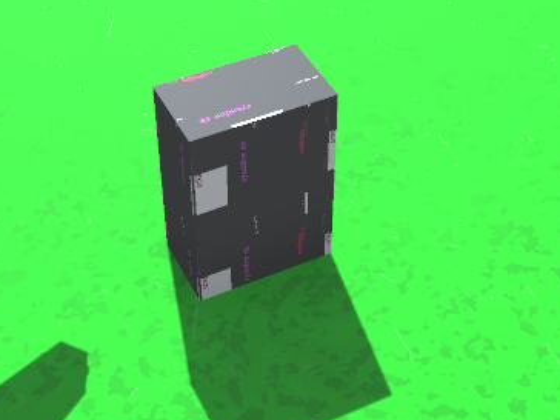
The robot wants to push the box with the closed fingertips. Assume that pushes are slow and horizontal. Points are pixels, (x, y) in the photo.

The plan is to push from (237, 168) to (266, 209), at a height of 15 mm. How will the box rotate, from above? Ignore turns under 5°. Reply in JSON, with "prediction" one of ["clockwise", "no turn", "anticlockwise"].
{"prediction": "clockwise"}
